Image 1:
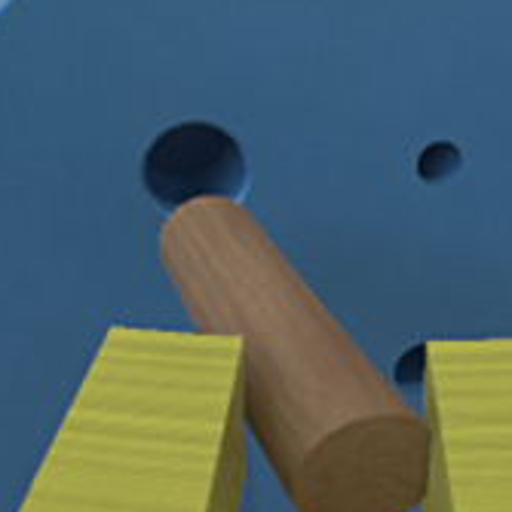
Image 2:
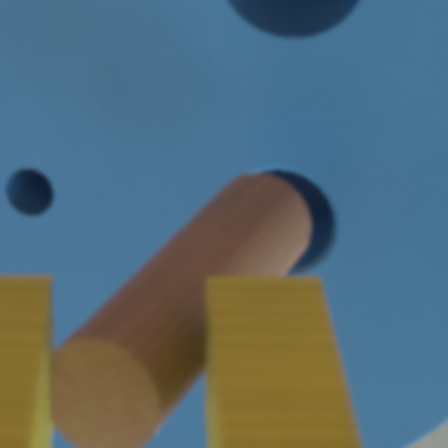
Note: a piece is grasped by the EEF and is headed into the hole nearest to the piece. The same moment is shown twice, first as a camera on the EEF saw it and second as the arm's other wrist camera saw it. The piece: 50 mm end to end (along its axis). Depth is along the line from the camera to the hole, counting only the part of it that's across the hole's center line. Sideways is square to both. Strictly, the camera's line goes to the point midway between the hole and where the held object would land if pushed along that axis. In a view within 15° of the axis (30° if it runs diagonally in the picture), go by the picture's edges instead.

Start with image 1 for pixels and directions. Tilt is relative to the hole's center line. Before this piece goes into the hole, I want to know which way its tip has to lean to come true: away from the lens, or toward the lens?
Away from the lens
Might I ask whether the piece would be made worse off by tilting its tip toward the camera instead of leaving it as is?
Yes
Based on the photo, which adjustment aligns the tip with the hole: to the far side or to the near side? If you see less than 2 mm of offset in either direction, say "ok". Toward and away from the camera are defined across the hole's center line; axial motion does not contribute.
Near side
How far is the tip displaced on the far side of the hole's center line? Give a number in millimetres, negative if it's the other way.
4.5
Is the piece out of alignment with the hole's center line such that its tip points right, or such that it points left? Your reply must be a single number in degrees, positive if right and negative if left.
-6
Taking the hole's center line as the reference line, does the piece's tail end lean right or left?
Right
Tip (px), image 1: [208, 241]
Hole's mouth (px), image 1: [196, 173]
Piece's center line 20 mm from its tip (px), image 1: [255, 315]
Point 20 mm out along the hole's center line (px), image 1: [215, 231]
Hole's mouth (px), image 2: [280, 221]
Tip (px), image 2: [261, 221]
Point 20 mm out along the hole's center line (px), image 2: [249, 281]
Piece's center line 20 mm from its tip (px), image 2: [205, 282]
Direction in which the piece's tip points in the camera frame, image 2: [0.39, -0.23, 0.89]
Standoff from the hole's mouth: 12.4 mm
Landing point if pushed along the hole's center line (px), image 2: [280, 186]
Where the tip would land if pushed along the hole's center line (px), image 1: [197, 205]
